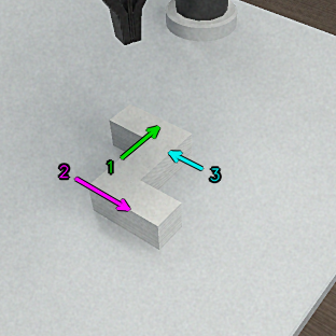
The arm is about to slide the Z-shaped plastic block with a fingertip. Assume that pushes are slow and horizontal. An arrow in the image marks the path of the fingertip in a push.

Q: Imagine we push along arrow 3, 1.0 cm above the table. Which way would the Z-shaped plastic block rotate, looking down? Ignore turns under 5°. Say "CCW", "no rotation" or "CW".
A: CCW
